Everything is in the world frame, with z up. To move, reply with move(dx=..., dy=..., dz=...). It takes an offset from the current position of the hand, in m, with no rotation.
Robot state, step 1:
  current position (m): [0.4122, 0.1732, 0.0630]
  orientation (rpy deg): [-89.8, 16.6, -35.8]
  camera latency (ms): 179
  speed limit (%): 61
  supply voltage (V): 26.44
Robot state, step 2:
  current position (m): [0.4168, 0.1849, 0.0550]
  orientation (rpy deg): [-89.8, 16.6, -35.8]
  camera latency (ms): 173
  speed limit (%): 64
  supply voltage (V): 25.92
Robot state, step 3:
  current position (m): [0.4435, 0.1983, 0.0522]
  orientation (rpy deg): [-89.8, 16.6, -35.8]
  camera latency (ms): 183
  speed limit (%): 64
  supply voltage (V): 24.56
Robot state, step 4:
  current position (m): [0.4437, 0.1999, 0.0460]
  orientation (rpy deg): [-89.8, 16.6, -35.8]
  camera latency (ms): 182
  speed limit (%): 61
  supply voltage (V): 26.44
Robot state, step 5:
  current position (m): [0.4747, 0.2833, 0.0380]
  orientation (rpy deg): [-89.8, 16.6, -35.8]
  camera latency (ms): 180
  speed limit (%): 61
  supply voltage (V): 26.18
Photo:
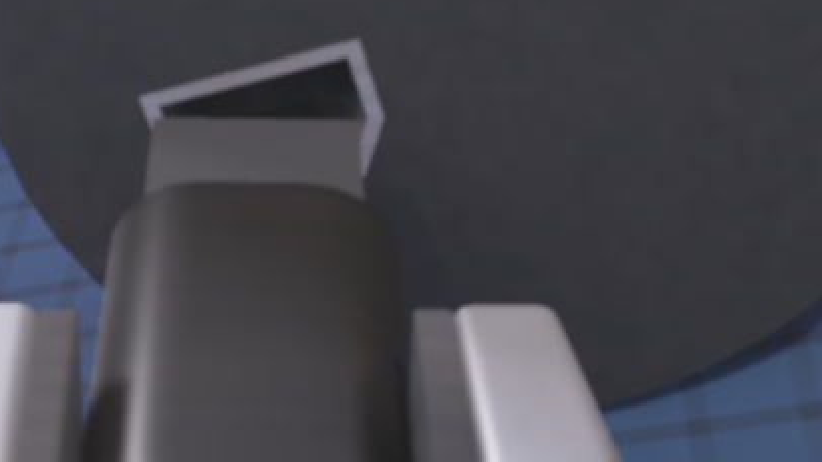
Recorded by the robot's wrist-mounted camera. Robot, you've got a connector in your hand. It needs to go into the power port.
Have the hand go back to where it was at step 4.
move(dx=-0.0310, dy=-0.0834, dz=0.0080)

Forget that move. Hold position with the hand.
move(dx=0.0000, dy=0.0000, dz=0.0000)
